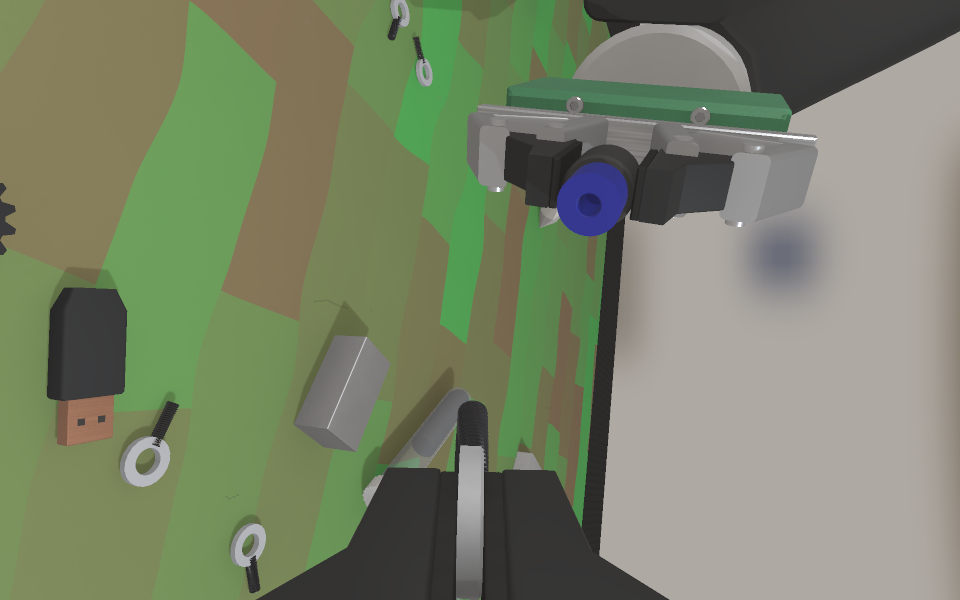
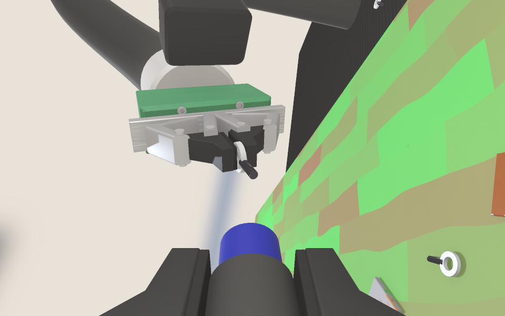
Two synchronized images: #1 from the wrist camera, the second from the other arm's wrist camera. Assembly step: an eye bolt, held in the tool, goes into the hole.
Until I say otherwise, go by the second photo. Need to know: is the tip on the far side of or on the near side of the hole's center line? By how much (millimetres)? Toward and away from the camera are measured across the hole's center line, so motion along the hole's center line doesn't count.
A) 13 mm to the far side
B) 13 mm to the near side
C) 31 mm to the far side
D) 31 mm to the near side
A
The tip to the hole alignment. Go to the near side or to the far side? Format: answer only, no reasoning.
near side
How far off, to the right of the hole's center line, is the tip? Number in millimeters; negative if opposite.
3
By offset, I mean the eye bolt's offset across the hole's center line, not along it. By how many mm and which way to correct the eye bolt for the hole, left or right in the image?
3 mm left
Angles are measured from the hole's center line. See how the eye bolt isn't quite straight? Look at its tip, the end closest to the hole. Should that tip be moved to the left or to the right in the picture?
Left
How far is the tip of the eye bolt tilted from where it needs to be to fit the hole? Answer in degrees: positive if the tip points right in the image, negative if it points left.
+19.7°
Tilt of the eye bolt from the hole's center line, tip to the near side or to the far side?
far side
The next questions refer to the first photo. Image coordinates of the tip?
(472, 412)
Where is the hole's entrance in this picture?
(588, 205)
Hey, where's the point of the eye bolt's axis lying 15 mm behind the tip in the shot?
(470, 496)
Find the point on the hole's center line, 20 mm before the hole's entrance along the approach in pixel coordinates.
(567, 235)
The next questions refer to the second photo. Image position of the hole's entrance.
(249, 246)
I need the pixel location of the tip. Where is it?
(253, 175)
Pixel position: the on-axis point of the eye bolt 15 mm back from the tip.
(241, 160)
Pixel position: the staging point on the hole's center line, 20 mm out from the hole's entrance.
(247, 198)
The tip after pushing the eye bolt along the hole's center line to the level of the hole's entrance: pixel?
(263, 287)
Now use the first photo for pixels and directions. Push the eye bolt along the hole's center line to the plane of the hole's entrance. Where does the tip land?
(566, 260)
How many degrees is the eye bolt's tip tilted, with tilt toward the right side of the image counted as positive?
-19.8°
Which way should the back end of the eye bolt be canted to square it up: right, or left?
It should be canted left.
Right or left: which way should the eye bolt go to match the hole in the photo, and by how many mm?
Right, 4 mm
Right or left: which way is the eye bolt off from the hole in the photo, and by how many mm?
Left, 4 mm
